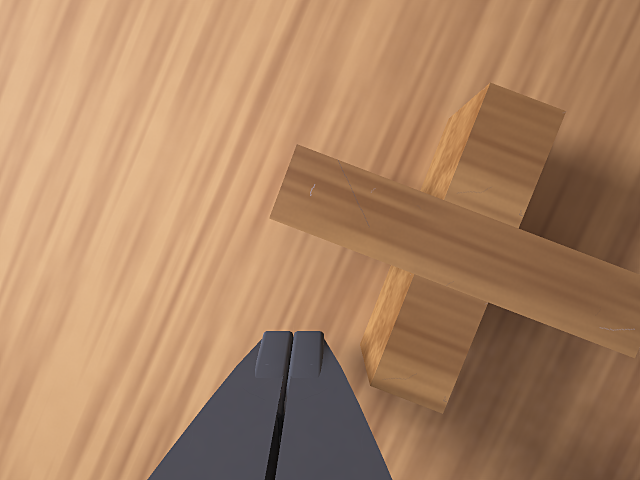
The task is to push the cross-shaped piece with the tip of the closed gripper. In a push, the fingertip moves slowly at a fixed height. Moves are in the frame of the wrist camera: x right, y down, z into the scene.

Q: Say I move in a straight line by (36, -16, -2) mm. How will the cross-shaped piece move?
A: It slides, and turns counterclockwise by about 30° (seen from above).

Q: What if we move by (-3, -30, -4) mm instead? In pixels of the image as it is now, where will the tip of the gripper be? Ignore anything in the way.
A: (279, 227)

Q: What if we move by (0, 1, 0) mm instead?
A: (294, 348)
